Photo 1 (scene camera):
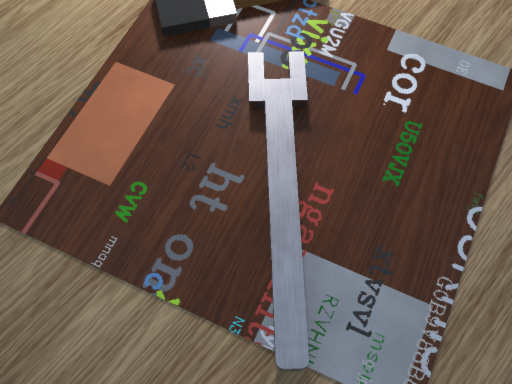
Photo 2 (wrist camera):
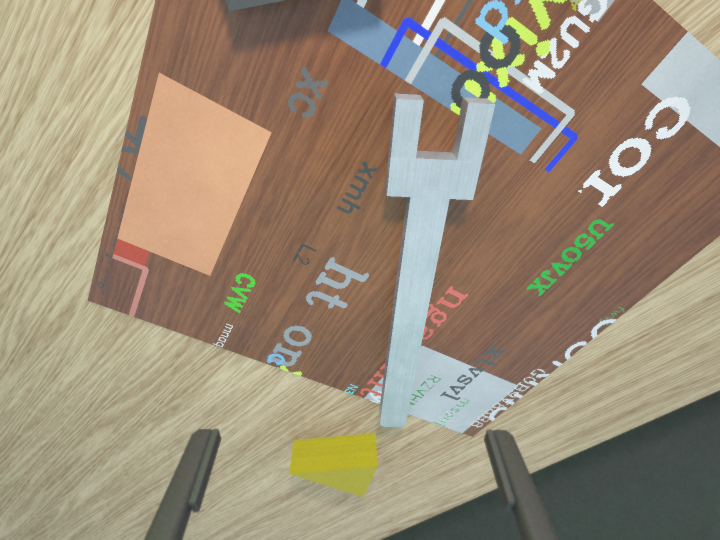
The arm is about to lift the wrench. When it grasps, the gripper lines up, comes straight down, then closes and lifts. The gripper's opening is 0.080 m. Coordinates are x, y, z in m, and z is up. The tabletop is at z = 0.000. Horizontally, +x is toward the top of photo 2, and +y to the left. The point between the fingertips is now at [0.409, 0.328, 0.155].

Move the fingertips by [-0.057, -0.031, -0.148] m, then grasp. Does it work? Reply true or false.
true

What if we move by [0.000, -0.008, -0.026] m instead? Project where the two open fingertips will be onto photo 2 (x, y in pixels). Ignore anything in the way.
[264, 366] and [488, 367]

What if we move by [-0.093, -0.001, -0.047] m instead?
[281, 456] and [431, 456]
